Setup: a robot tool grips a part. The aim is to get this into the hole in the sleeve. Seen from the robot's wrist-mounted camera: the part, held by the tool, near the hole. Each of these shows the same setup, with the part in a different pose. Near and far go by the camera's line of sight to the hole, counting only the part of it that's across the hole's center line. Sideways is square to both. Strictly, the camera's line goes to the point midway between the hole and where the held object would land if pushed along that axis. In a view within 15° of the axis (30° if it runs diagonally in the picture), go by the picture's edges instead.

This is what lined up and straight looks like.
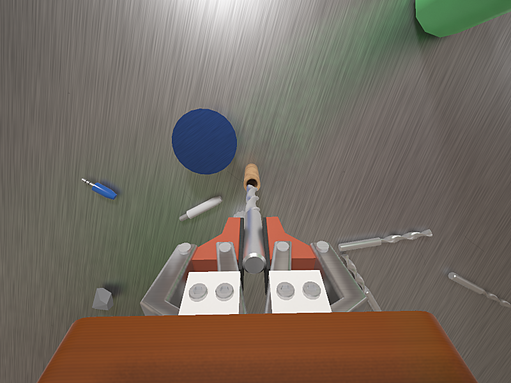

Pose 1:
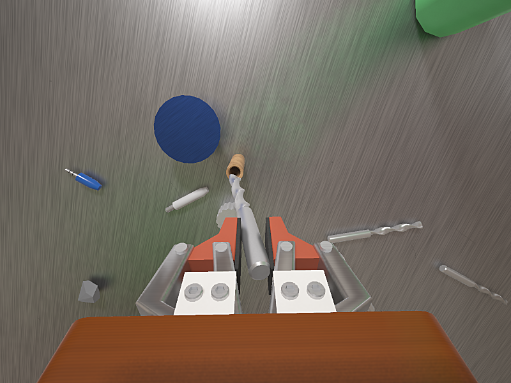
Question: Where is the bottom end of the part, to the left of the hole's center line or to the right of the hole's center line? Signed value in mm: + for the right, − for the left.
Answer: 0.6
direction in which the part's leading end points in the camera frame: [-0.17, -0.38, 0.91]

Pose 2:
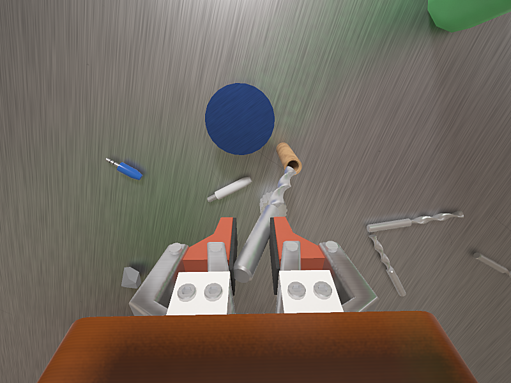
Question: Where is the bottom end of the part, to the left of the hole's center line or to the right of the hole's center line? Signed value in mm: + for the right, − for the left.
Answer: -2.3
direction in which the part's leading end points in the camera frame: [0.30, -0.45, 0.84]

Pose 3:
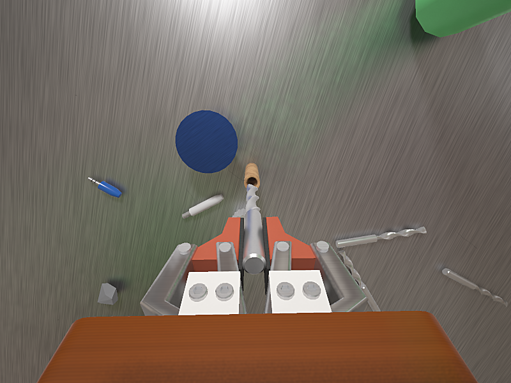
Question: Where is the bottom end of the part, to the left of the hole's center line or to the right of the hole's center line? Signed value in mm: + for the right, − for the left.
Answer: 0.0
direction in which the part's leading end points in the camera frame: [-0.02, -0.28, 0.96]
